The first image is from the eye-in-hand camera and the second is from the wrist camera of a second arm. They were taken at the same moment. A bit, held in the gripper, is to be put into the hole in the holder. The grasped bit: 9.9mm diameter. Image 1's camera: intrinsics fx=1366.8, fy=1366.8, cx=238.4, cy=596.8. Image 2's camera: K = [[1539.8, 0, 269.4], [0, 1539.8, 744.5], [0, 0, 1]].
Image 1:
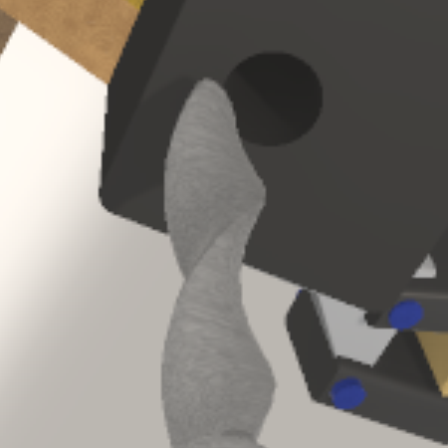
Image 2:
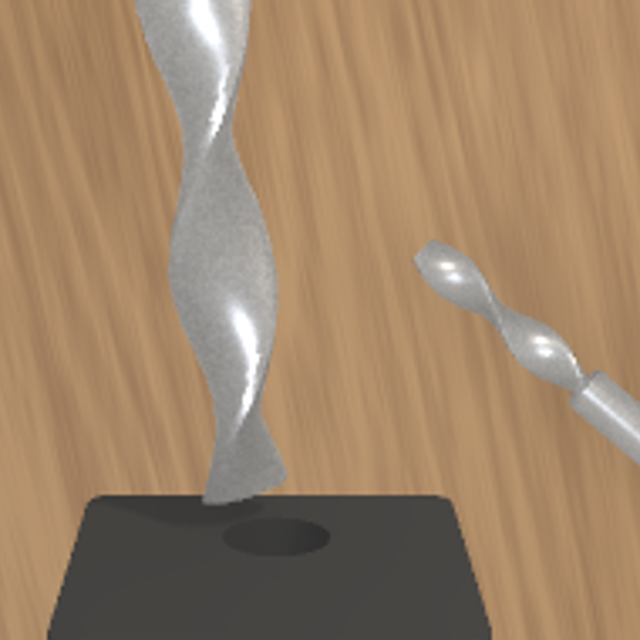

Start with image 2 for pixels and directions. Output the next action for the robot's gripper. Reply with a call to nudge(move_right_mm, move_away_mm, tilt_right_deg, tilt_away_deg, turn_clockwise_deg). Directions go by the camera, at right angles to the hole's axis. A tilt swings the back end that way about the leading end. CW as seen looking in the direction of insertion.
nudge(2.9, -5.2, 5, 3, 0)
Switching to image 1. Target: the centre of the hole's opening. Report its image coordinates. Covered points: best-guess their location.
[271, 100]
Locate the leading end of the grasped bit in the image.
[213, 121]
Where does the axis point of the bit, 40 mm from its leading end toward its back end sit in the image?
[219, 421]
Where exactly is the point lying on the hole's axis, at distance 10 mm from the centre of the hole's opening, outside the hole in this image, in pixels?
[275, 154]
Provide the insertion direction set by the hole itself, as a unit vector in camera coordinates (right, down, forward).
[-0.02, -0.76, 0.65]
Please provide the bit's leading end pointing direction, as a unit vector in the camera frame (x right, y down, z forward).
[-0.02, -0.82, 0.57]
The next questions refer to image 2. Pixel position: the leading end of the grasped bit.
[246, 488]
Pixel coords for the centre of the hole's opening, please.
[276, 536]
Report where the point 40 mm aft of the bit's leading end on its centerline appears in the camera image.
[197, 45]
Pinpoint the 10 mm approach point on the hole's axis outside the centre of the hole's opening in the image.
[276, 435]
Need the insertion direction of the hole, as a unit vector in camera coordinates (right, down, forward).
[0.00, 0.88, 0.48]
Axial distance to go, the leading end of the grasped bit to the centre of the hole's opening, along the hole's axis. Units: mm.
3.1 mm
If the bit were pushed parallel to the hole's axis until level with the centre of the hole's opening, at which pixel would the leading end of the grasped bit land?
[246, 517]
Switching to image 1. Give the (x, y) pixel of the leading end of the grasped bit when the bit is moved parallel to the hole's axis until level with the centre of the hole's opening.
[213, 105]
